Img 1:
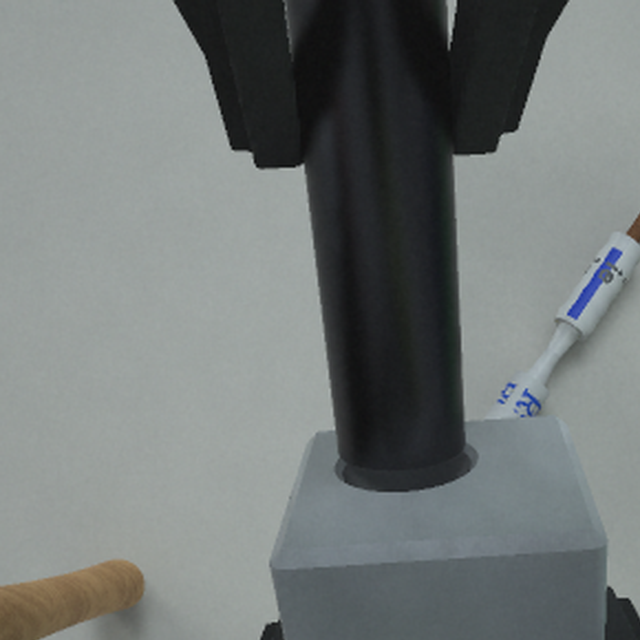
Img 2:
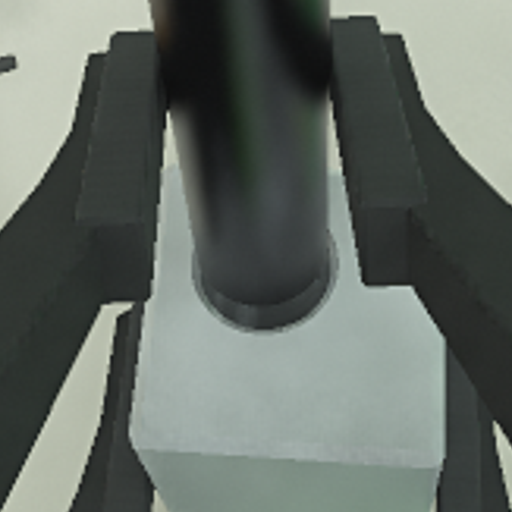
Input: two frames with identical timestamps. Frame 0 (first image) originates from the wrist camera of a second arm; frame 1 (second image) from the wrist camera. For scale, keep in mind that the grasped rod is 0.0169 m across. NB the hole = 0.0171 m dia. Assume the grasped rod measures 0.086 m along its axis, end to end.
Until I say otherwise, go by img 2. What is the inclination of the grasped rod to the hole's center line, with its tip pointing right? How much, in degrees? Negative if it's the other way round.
-1
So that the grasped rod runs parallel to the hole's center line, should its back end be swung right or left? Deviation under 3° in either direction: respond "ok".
ok
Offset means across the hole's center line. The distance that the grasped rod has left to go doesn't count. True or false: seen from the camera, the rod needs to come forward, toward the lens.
True
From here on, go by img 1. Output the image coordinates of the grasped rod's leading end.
x=401, y=446
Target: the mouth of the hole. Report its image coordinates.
x=406, y=461
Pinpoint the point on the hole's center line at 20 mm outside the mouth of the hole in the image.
x=391, y=305
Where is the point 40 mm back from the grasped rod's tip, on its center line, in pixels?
x=374, y=99
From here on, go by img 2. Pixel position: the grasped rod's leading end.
x=260, y=243
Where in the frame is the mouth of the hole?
x=264, y=262
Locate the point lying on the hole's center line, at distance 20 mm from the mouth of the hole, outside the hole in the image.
x=255, y=194
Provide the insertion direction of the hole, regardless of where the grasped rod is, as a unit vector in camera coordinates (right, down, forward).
[0.08, 0.55, 0.83]
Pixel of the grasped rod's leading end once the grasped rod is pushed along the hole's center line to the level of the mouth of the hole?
x=261, y=248
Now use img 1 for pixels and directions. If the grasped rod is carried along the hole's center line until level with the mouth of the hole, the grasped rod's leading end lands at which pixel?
x=402, y=455
